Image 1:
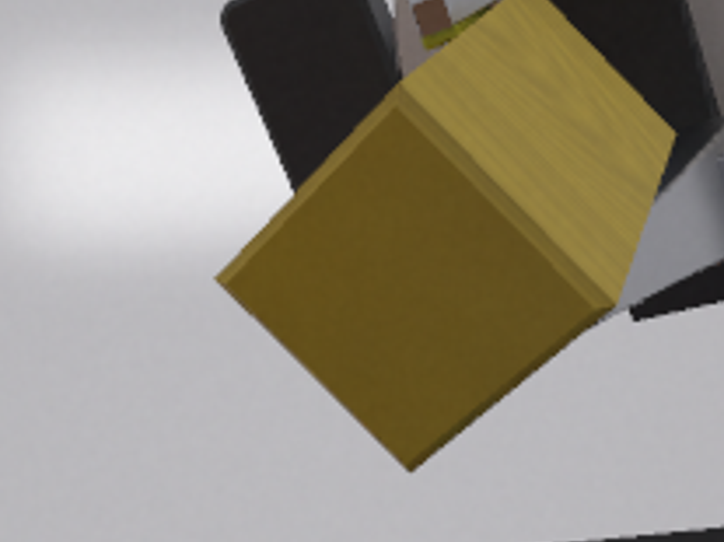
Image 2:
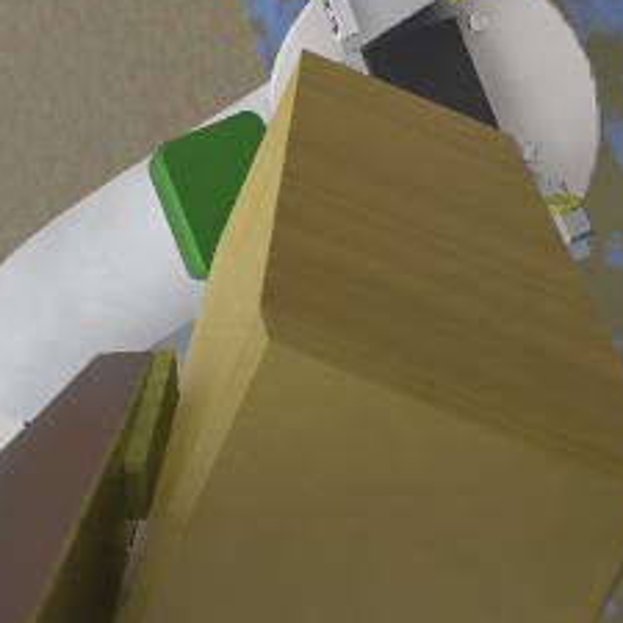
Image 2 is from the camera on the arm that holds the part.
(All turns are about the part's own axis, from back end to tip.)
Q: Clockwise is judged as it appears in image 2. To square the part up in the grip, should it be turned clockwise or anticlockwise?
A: Anticlockwise
